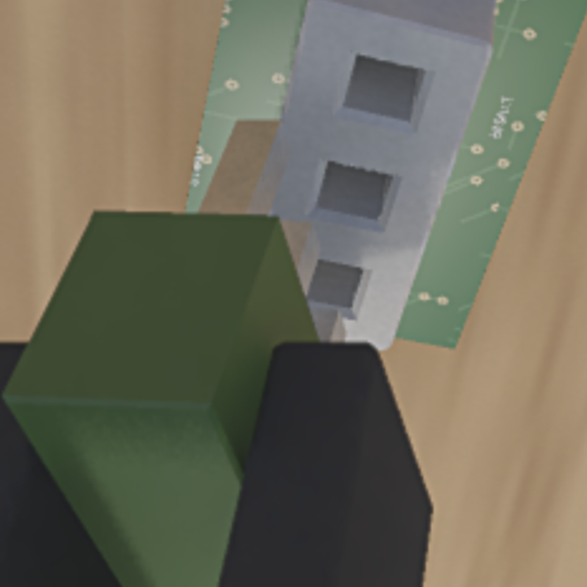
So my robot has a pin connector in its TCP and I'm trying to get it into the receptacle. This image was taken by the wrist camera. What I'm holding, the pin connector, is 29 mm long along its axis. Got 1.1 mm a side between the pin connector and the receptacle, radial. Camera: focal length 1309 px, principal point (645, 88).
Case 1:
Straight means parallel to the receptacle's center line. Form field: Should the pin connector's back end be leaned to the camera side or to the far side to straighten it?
The back end should be leaned 6° to the camera side.

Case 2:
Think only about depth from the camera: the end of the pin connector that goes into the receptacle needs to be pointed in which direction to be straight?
Away from the camera

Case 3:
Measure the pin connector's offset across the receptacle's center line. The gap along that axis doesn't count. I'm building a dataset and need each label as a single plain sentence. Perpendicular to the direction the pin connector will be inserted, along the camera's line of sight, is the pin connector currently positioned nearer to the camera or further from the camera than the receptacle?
It is positioned further from the camera.

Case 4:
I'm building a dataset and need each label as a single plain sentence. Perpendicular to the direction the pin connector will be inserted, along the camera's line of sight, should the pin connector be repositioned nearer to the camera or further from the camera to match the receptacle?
It should be repositioned nearer to the camera.

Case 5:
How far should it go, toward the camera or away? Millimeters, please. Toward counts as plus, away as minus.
+2.4 mm

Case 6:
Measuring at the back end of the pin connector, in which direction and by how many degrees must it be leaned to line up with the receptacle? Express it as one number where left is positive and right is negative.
-5°

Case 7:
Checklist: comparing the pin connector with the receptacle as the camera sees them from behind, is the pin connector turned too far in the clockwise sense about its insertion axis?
No

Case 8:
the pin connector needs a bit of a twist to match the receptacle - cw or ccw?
cw

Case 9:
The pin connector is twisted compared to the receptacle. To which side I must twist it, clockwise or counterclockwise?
Clockwise

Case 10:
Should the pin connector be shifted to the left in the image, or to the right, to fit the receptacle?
It should be shifted to the right.

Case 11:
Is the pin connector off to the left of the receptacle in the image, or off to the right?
It's off to the left.

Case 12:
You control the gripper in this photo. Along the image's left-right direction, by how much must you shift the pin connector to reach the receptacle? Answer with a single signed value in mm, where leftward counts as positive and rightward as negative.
-4.0 mm
